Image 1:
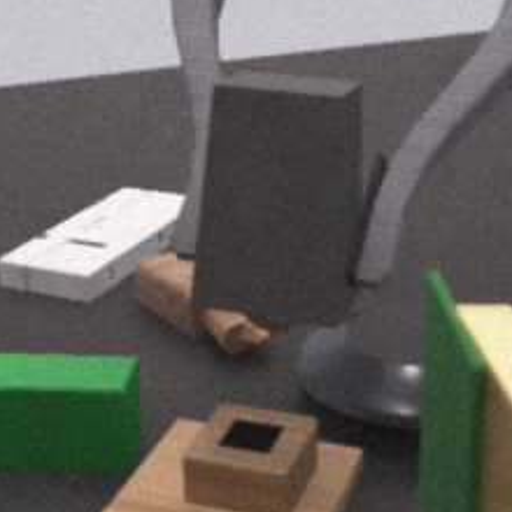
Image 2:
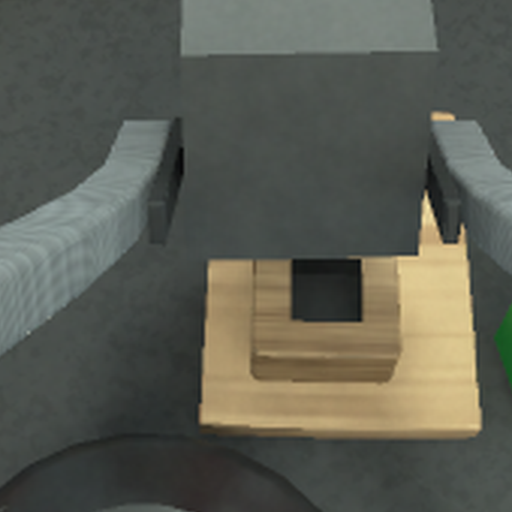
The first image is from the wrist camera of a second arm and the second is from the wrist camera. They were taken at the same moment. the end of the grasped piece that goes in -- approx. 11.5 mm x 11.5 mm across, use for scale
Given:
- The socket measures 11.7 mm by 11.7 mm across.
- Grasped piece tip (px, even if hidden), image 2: (299, 204)

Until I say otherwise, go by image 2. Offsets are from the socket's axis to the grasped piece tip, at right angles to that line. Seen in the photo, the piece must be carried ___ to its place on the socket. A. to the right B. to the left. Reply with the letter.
A

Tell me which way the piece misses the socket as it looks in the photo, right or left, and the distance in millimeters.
Left, 6 millimeters
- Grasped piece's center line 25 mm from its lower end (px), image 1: (282, 209)
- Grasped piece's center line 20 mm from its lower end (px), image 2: (301, 133)
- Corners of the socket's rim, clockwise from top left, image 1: (235, 418), (285, 426), (268, 454), (216, 445)
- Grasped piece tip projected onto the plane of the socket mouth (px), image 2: (289, 289)
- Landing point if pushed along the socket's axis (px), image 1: (278, 440)
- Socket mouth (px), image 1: (251, 436)
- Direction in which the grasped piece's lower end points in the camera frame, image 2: [0.00, 0.61, 0.79]
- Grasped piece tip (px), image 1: (276, 325)
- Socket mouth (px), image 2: (326, 289)

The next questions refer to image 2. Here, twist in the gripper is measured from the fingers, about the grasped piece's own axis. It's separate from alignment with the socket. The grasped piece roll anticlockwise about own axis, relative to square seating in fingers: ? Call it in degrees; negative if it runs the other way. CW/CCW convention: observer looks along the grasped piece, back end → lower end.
1

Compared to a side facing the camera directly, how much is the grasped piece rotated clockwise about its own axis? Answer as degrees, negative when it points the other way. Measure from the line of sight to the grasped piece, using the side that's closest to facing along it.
-3
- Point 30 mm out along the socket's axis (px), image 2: (344, 195)

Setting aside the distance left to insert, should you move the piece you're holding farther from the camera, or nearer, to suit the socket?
Farther

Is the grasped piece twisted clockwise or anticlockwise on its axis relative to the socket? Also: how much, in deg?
2° anticlockwise

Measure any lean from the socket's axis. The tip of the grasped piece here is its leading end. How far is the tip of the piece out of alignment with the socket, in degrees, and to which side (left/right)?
2 degrees, right

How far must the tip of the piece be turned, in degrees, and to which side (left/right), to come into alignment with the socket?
2 degrees, left

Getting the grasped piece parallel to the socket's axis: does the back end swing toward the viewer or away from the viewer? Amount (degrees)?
4° away

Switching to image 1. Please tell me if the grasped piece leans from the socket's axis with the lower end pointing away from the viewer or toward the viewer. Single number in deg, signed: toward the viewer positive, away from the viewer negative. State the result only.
3

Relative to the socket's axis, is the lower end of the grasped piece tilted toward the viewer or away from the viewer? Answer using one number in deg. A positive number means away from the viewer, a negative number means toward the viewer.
-3
